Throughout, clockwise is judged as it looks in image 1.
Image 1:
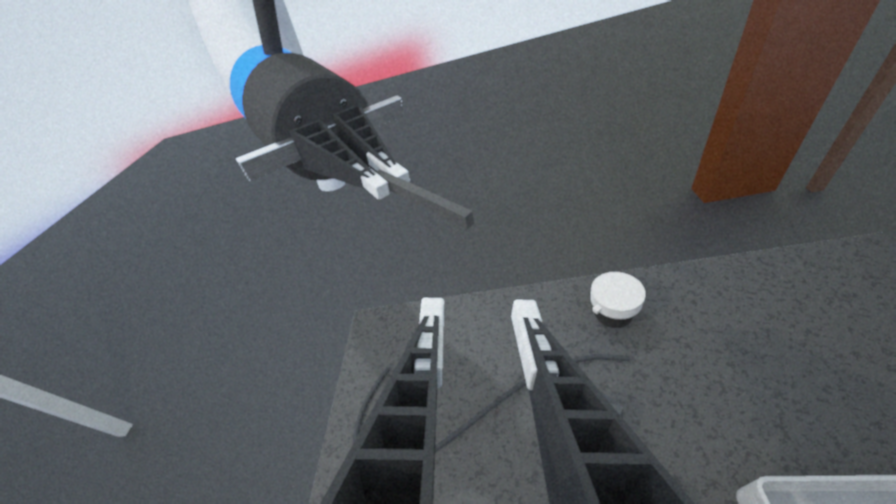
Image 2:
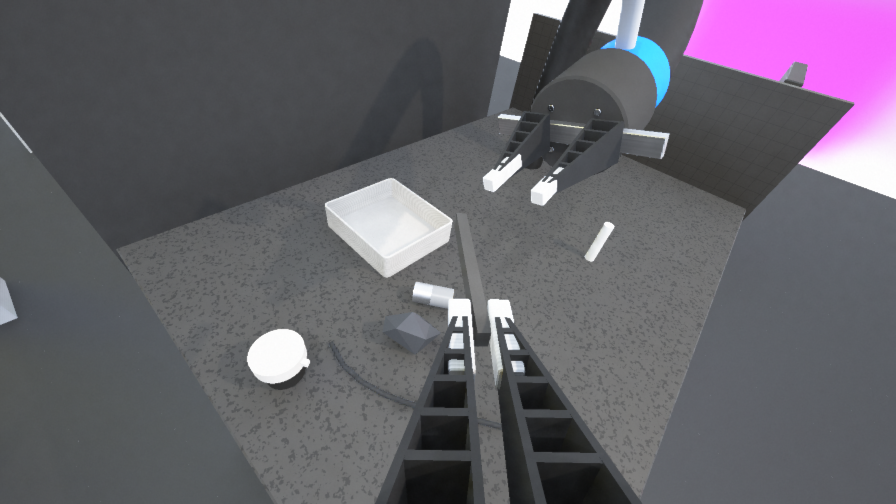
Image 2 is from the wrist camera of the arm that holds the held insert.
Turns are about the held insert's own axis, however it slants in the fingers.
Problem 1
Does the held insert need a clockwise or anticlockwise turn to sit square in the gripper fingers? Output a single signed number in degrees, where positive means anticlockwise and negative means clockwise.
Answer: -6

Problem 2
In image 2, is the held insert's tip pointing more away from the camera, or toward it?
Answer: Away
